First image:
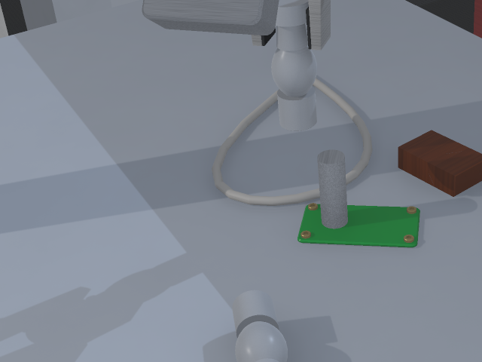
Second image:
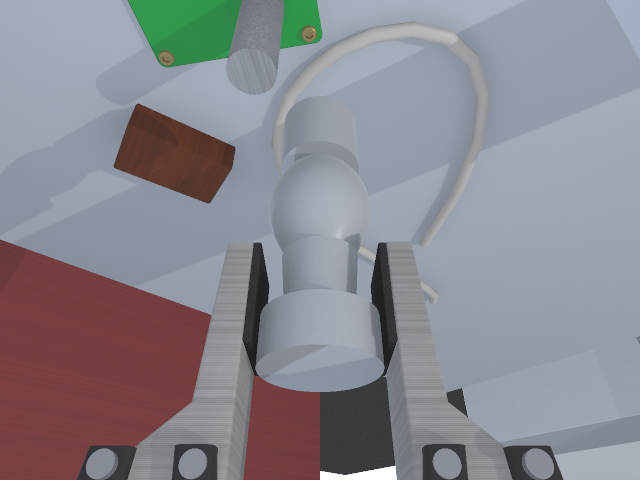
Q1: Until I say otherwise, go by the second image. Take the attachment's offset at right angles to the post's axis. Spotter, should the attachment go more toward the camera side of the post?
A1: Yes
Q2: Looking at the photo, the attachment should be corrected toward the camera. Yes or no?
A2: Yes
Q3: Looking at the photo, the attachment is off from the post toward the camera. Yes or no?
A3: No
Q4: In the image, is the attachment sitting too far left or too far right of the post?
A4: Right
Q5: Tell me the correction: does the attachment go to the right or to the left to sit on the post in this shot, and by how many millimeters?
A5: To the left, 24.5 millimeters
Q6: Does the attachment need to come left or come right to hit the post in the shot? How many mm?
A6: Left, 24.5 mm
